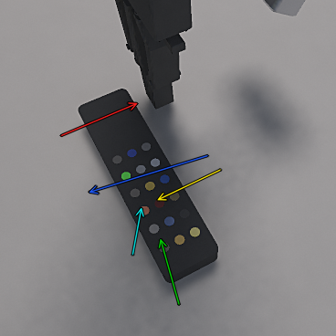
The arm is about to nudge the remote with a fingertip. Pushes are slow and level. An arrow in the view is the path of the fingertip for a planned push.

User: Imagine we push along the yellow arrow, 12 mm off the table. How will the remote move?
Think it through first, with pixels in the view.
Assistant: The push goes from (220, 169) to (158, 199).
In the view, it goes mostly left.
The center of mass is at (144, 179).
The push's line passes below the center of mass.
Pushing left, below the center of mass, turns it clockwise.
Answer: It slides, and turns clockwise by about 20° (seen from above).
